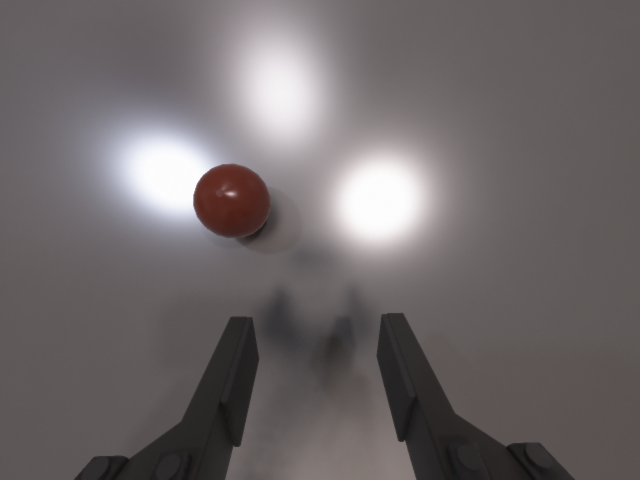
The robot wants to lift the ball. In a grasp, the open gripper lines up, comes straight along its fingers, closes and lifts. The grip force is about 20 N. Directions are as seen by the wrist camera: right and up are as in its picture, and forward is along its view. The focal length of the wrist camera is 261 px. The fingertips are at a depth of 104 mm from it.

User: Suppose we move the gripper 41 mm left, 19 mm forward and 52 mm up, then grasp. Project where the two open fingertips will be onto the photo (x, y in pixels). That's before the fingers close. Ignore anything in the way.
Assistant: (180, 213) and (283, 211)

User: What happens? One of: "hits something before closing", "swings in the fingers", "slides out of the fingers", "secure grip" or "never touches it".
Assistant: slides out of the fingers
